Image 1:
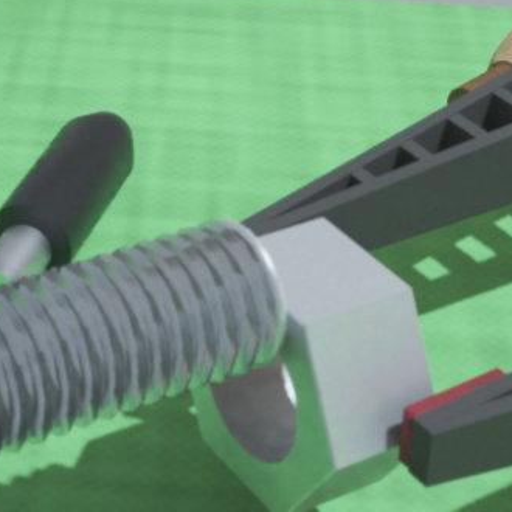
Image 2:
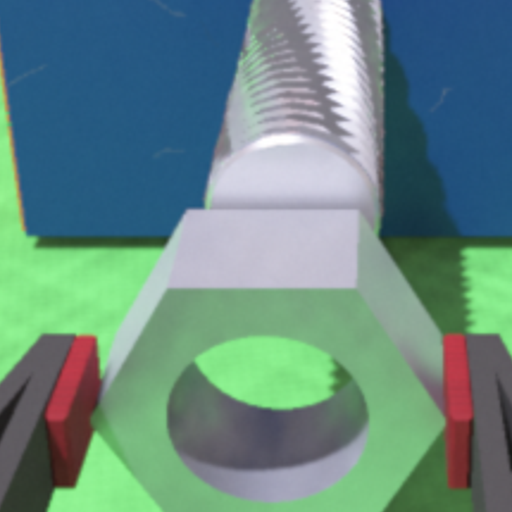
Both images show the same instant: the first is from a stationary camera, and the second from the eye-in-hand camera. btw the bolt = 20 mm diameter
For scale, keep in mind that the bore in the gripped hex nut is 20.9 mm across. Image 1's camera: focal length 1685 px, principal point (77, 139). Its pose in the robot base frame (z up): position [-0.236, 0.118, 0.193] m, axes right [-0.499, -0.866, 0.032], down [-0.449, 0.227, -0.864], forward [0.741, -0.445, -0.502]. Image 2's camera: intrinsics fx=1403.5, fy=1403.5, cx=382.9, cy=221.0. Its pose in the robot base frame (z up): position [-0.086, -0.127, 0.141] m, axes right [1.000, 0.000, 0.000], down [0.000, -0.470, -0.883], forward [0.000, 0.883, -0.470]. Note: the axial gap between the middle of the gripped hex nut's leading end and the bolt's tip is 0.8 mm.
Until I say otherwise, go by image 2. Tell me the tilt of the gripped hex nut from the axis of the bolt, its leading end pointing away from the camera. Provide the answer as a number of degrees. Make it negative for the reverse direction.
0.0

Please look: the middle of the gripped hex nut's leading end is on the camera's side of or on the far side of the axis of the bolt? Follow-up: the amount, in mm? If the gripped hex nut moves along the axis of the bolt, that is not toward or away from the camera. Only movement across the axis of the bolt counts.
far side, 14.5 mm
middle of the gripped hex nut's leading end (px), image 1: (248, 386)
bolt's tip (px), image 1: (244, 290)
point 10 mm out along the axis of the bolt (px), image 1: (307, 269)
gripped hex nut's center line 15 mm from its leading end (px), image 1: (340, 354)
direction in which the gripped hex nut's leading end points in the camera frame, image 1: [-0.87, 0.23, -0.45]
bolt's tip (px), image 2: (292, 217)
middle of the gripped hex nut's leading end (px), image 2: (278, 333)
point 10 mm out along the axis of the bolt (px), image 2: (287, 263)
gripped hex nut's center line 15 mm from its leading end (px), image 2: (269, 410)
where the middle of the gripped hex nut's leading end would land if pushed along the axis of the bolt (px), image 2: (279, 329)
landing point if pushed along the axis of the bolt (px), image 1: (243, 388)
